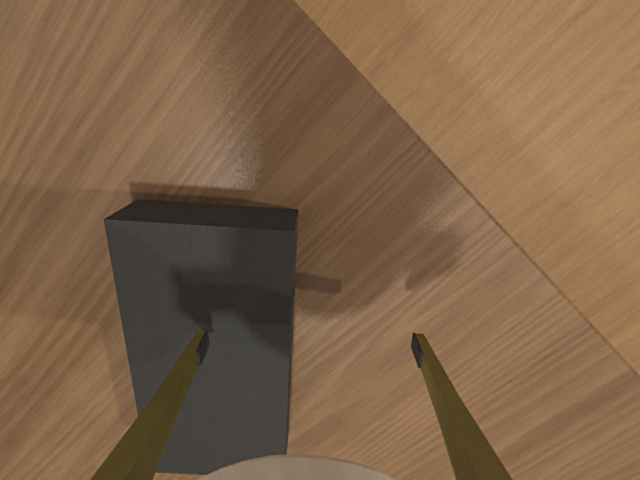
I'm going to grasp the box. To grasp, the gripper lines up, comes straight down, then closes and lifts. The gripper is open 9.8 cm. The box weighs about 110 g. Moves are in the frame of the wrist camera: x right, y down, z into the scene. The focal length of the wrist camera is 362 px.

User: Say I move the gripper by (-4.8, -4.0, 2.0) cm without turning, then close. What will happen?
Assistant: It's held firmly, and lifts cleanly.

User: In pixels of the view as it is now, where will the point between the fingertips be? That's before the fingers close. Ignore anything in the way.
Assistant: (221, 254)

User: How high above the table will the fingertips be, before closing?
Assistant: 0.6 cm

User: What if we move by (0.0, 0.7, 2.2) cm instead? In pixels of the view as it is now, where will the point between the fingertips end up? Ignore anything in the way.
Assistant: (310, 339)

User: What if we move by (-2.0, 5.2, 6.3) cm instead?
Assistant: (283, 391)
